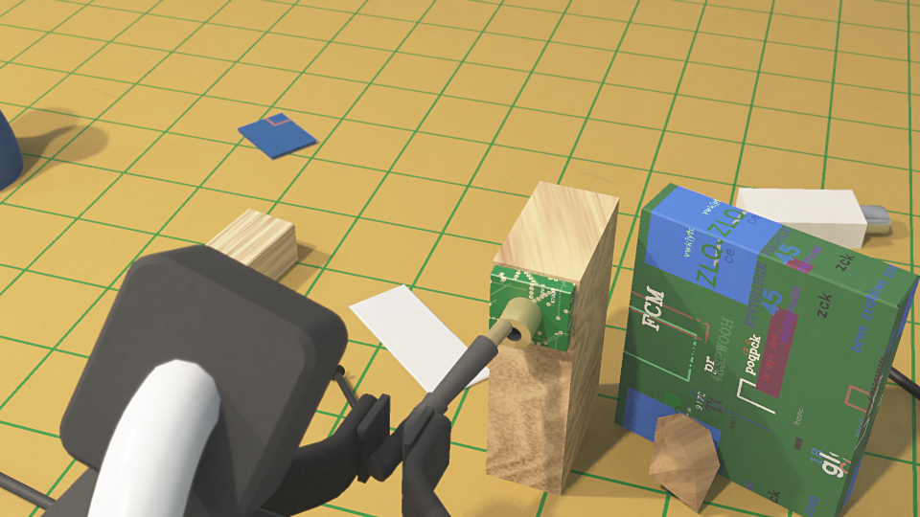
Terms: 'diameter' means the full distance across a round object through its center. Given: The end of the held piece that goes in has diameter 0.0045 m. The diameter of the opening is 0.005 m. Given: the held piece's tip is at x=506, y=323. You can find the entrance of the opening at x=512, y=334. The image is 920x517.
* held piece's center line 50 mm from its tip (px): x=387, y=457
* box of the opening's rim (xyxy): [504, 326, 521, 341]
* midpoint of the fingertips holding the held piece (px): x=408, y=426
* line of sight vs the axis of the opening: 44 degrees
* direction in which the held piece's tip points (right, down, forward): [0.59, -0.60, 0.54]
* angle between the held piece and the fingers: 22 degrees
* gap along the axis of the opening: 7 mm
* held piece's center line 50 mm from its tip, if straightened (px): x=435, y=456
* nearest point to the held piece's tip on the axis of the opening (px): x=504, y=349
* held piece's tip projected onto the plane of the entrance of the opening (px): x=514, y=308

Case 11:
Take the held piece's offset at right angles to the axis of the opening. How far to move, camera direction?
9 mm away from the camera.

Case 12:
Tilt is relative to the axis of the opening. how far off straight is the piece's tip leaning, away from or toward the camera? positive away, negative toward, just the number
-14°
